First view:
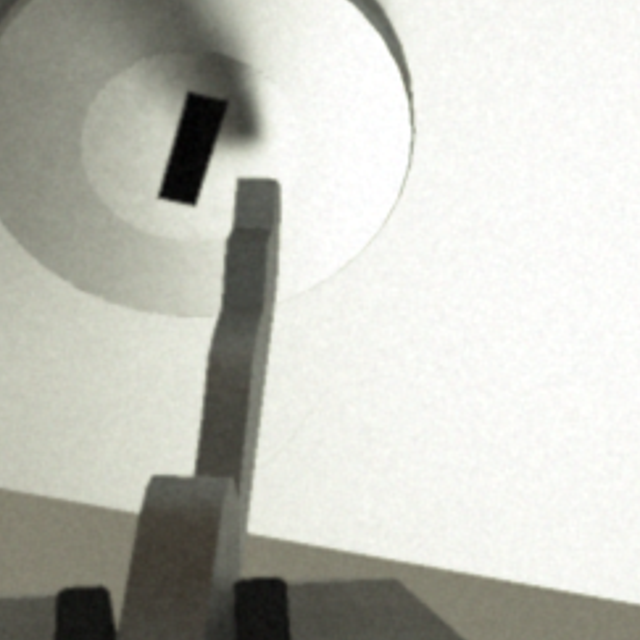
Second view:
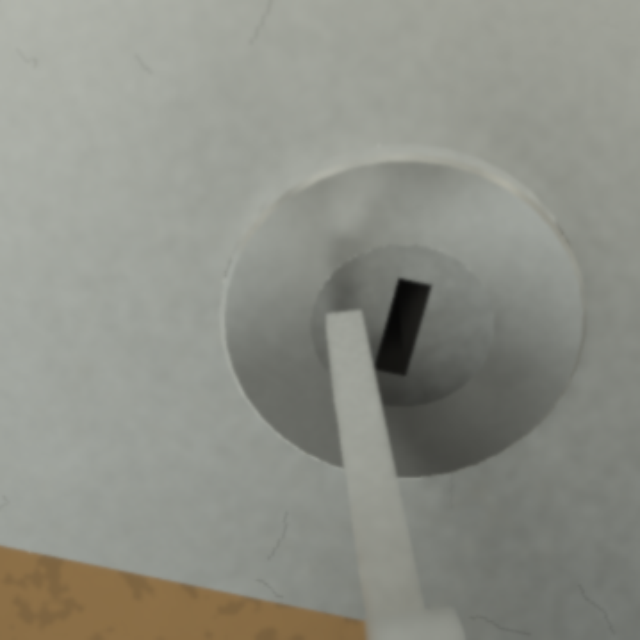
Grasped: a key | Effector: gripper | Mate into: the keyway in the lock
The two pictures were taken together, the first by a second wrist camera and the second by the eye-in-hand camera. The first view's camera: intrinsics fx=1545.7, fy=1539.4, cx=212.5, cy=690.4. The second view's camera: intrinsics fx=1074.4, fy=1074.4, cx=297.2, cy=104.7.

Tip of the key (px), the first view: x=262, y=200
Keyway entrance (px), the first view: x=191, y=150
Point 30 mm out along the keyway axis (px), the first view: x=182, y=511
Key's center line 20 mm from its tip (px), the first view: x=230, y=417
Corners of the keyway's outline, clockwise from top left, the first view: x=187, y=90, x=229, y=100, x=196, y=206, x=156, y=198
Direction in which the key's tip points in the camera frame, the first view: [0.10, -0.79, 0.61]
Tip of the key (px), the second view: x=343, y=336
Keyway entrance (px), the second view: x=402, y=327
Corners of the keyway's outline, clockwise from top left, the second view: x=398, y=277, x=432, y=284, x=405, y=376, x=372, y=369
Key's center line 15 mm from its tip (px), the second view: x=368, y=475
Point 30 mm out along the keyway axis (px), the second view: x=433, y=635
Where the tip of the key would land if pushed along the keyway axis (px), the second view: x=343, y=314
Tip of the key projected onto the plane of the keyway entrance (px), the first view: x=261, y=167
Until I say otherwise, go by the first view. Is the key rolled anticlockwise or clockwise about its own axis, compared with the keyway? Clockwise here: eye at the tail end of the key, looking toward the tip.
Anticlockwise
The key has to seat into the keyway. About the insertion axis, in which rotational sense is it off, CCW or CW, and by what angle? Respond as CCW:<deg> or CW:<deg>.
CCW:18
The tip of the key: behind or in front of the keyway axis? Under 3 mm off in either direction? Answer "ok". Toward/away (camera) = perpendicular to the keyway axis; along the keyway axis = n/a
ok
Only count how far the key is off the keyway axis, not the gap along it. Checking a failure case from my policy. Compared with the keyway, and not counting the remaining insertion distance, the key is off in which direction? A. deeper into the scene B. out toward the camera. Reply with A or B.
A
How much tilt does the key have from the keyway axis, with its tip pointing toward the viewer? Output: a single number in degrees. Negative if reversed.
-3
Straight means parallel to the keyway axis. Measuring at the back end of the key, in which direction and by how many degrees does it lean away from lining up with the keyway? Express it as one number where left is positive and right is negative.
+5°
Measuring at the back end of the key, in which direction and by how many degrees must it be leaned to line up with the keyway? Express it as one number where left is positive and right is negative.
-5°
